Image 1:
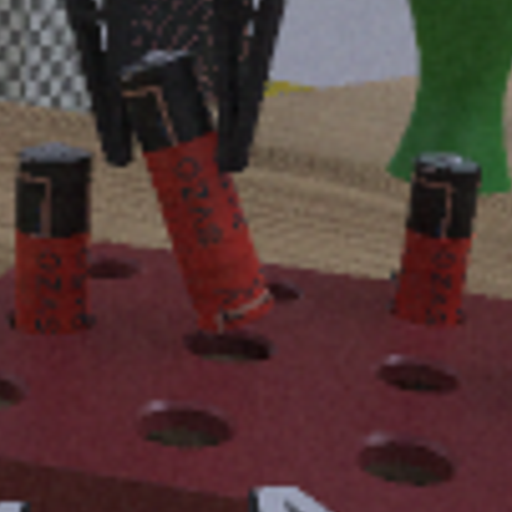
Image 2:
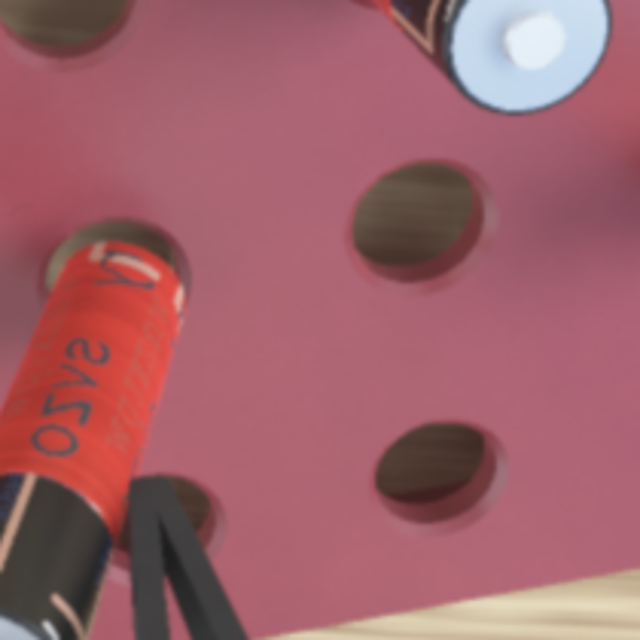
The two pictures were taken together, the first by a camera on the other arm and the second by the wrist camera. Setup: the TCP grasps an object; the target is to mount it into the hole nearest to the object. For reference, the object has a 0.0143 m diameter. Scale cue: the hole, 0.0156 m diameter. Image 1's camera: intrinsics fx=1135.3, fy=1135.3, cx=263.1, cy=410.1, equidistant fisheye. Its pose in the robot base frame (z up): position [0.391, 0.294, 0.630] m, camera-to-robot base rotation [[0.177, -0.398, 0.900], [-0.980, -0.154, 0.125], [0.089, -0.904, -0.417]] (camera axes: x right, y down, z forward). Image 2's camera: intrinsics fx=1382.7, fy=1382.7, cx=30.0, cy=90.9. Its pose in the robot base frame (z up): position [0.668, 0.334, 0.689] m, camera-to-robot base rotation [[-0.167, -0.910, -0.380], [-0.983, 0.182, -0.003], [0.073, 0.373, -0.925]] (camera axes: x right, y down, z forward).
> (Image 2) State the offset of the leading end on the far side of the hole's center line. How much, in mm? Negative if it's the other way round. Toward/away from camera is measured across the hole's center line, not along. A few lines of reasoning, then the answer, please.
Image 2: leading end at [121, 294], hole at [114, 285]
Image 1: leading end at [235, 316], hole at [229, 345]
Let g be the gap along the axis, d the offset away from image 2's camera, and s the offset to the right in image 2
s ≈ 0.5 mm
In image 2 it looks 1.1 mm out along the axis: 0.51 g + 0.86 d = 1.1
In image 1 it looks 5.5 mm out along the axis: 0.93 g - 0.37 d - 0.04 s = 5.5
Solving: g = 5.2 mm, d = -1.8 mm
Answer: -1.8

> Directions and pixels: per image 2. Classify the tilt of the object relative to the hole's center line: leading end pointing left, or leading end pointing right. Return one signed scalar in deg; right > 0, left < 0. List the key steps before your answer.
Leading end at [121, 294]
30 mm back along its center line: [50, 489]
If it were straight, that would be at [165, 463]
The difference has a component of 118.8 px left
At about 10.98 px/mm, that's 118.8 / 10.98 = 10.8 mm
Its rear end leans asin(10.8 / 30) = 21° that way, so its leading end points right
Answer: 21

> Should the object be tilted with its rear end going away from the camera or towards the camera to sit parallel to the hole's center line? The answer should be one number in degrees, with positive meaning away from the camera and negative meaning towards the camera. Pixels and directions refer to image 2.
-3
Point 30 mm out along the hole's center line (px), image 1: [243, 189]
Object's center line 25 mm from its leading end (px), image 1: [196, 191]
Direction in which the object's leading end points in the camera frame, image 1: [0.28, 0.87, 0.41]
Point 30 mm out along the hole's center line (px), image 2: [155, 446]
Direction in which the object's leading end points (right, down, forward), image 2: [0.27, -0.48, 0.84]
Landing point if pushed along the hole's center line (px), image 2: [115, 270]
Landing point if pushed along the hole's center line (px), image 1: [233, 341]

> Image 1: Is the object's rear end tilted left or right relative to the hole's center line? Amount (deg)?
21° left

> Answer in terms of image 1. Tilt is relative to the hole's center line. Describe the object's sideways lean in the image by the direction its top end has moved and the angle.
Left, 21°
